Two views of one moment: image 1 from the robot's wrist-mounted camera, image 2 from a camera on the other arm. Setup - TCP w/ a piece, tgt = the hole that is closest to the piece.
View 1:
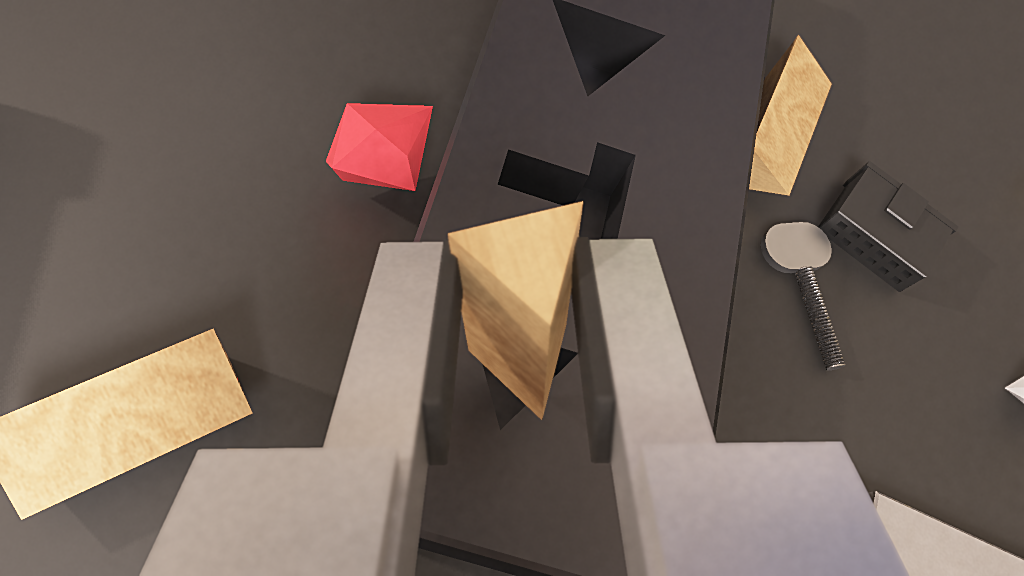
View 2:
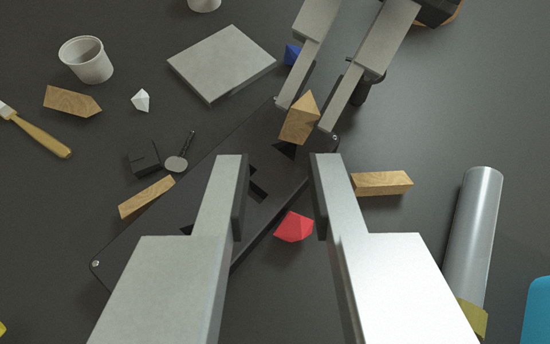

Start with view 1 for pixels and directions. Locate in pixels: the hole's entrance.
x=517, y=366
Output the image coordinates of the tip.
x=525, y=364
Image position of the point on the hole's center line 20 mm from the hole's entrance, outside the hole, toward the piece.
x=538, y=334
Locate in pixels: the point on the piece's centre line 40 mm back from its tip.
x=526, y=265
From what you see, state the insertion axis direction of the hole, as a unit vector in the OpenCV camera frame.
[-0.18, 0.38, 0.91]
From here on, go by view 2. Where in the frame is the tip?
x=291, y=135
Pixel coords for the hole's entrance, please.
x=287, y=147
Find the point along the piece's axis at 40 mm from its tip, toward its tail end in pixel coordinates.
x=305, y=107
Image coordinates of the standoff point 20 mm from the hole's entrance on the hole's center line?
x=289, y=133
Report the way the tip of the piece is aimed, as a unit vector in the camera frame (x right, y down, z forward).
[-0.17, 0.32, 0.93]
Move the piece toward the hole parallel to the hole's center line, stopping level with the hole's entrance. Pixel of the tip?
x=290, y=144
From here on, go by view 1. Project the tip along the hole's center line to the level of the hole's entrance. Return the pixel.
x=512, y=382
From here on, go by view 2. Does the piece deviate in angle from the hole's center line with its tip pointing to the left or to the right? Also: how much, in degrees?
Left, 9.6 degrees
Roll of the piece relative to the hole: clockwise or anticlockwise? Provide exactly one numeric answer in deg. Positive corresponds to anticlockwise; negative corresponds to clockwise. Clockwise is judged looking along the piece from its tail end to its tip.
29.2
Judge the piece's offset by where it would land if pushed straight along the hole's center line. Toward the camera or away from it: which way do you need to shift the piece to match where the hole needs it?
Toward
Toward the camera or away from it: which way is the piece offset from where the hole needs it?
Away
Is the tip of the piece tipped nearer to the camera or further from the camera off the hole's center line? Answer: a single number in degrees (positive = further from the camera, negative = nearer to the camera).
6.6
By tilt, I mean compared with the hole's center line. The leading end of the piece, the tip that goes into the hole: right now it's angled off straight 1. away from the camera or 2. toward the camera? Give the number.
1
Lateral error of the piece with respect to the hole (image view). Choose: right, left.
Right
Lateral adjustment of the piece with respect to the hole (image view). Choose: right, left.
Left
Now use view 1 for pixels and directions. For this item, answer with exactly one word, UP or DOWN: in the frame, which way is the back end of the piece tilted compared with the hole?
UP
